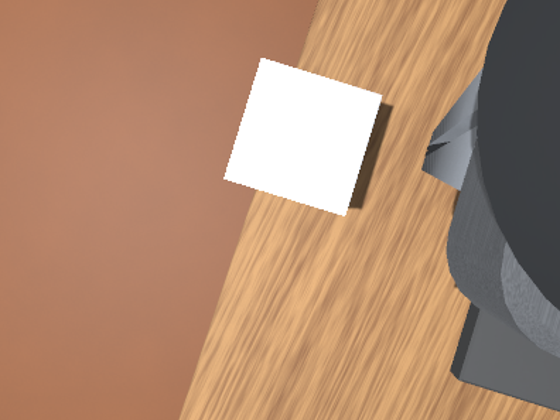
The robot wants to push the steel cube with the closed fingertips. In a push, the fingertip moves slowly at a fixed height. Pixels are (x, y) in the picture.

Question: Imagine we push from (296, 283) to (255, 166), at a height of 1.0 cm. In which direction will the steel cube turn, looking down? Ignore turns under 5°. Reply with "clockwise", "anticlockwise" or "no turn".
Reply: clockwise
